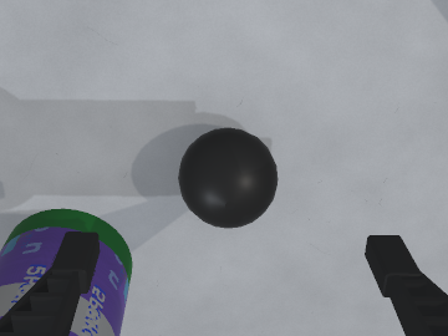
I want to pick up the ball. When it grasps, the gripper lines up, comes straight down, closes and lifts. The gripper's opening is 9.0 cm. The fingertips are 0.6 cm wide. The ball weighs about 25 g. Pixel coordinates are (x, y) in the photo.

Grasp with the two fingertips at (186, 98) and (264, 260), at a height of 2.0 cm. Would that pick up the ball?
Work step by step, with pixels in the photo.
Way in: clear.
The fingers overlap it by 2.3 cm from their tips.
Width at the pads: 4.2 cm
Once gripped, the pads press on it head-on.
Weight: about 25 g
Center of mass: (227, 177), 0.2 cm horizontally from the middle of where it's gripped
The pads can hold that.
Answer: Yes.
